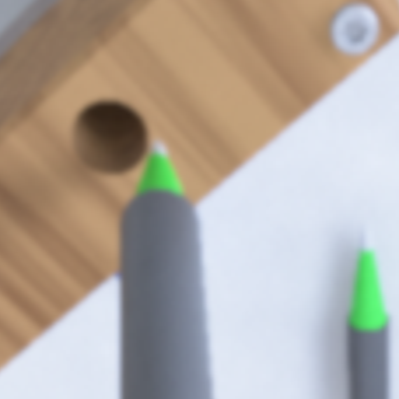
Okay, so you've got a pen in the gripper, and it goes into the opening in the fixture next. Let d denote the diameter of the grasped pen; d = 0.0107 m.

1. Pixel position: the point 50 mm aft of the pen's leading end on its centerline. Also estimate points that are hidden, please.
(164, 326)

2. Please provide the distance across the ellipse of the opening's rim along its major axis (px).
80 px

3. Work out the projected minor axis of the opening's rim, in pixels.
74 px

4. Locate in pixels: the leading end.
(157, 144)

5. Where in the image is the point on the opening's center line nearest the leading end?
(109, 143)

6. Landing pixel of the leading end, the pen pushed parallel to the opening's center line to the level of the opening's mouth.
(157, 138)

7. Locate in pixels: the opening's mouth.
(110, 138)

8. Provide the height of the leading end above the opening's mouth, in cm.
0.20 cm
